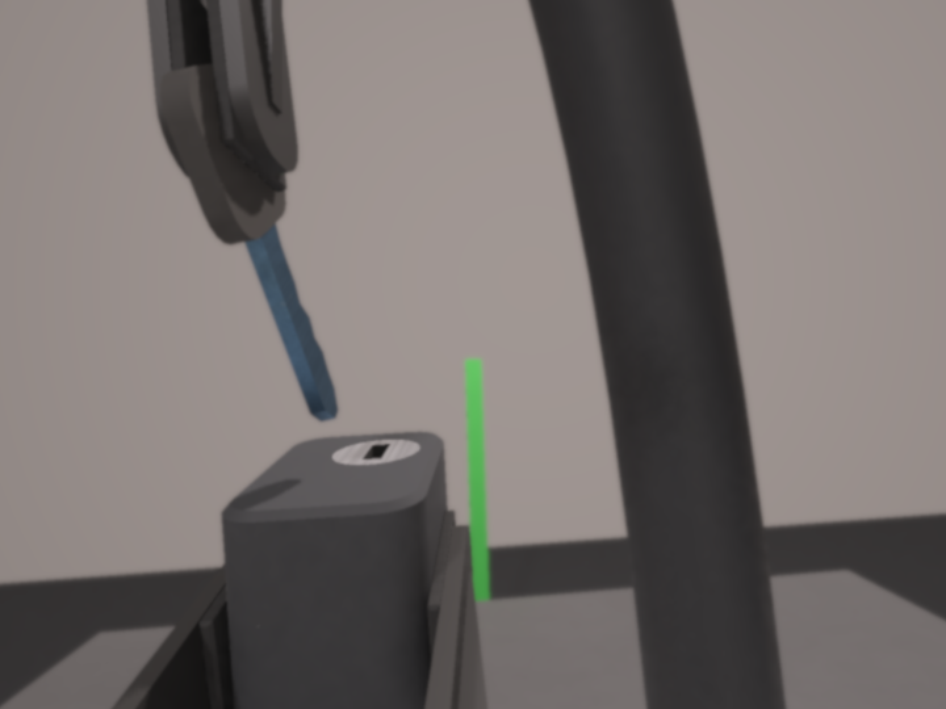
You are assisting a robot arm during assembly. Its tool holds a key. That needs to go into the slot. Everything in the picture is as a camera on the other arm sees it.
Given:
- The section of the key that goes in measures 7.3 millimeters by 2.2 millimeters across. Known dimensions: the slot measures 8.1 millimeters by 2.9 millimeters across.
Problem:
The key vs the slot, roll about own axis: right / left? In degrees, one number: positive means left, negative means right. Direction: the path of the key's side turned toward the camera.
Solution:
0

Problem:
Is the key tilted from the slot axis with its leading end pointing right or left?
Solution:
right

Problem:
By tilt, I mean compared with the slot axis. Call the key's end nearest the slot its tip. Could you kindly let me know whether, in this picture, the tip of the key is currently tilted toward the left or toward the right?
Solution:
The tip is tilted toward the right.

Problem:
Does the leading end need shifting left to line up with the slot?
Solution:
no

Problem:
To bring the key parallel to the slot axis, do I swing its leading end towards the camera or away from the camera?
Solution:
towards

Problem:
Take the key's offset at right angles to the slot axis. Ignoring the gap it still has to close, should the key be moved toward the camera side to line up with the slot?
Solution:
No

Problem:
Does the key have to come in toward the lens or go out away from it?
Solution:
out
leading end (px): (329,416)
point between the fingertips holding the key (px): (238,173)
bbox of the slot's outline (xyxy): [361, 444, 390, 460]
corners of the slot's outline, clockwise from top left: (372,445), (390,444), (381,458), (361,460)
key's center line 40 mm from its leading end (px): (229,146)
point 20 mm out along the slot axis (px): (368,323)
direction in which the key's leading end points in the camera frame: [0.20, 0.91, 0.36]
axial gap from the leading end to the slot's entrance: 7 mm
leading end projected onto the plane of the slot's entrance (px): (332,465)
